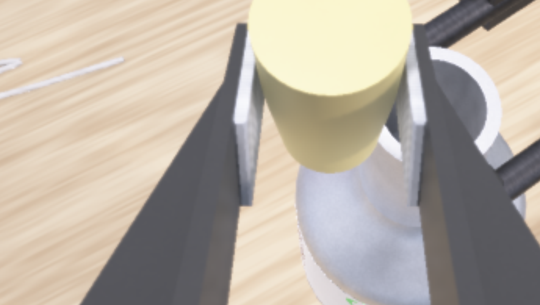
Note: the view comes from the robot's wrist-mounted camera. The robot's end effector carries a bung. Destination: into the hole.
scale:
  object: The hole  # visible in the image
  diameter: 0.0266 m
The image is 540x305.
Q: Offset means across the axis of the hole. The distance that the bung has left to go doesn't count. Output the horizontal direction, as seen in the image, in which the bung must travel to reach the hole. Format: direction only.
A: right
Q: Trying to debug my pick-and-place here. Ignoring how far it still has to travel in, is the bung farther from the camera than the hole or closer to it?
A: Closer
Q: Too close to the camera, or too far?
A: Too close.
